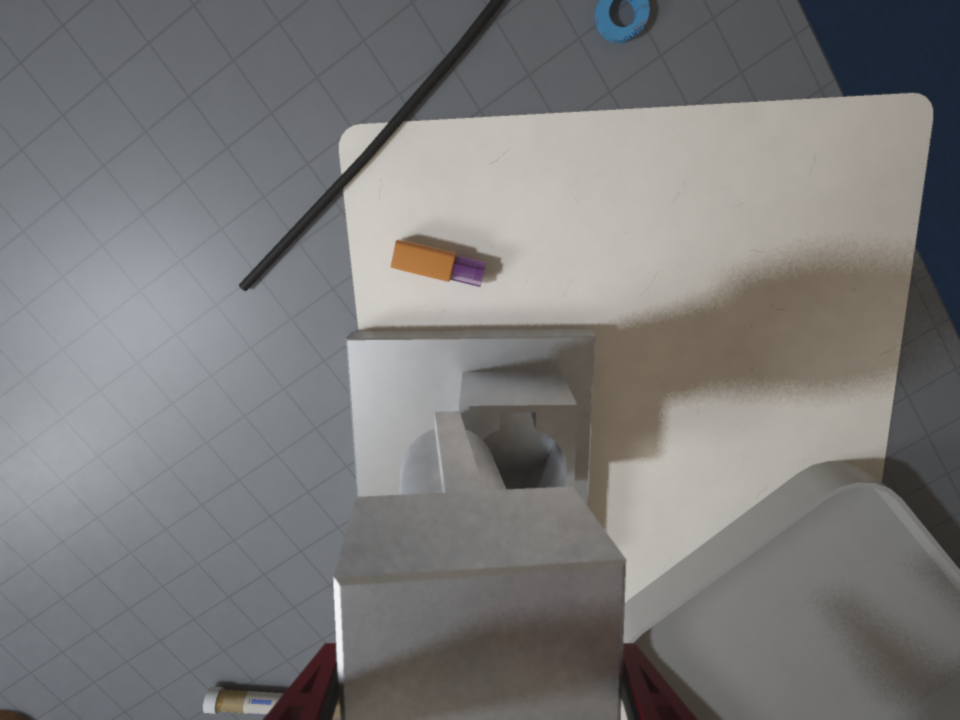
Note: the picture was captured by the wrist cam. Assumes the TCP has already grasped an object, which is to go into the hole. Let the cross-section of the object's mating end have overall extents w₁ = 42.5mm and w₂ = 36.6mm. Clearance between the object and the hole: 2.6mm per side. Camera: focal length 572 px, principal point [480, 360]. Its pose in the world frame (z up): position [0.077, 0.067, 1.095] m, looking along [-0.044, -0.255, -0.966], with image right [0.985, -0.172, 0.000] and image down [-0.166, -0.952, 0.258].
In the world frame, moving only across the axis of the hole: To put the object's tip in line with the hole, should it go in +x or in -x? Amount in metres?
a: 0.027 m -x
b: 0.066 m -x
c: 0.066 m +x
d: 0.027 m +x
d
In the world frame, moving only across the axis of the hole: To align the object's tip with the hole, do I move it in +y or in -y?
-y
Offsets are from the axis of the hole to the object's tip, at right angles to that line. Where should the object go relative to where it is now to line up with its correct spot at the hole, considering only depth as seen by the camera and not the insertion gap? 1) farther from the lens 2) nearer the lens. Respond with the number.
1
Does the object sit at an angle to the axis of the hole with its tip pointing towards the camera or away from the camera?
Away
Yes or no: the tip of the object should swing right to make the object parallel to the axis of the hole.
Yes
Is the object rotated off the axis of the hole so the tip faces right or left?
Left
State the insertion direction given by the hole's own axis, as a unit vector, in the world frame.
[0.00, 0.00, -1.00]
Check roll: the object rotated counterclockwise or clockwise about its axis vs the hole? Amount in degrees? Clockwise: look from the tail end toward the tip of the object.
Clockwise, 1°
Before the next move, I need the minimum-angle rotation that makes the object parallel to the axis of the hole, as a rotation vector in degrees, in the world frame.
[5, -7, 0]
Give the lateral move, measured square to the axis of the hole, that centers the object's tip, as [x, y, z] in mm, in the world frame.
[26.5, -13.1, 0.0]
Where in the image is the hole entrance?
[517, 472]
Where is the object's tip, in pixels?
[447, 471]
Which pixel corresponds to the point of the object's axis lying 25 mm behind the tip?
[451, 495]
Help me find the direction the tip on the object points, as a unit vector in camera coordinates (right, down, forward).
[-0.11, -0.15, 0.98]
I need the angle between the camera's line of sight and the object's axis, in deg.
20°
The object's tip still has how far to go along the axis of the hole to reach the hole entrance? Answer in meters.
0.016 m
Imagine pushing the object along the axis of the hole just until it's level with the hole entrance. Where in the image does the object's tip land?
[449, 454]
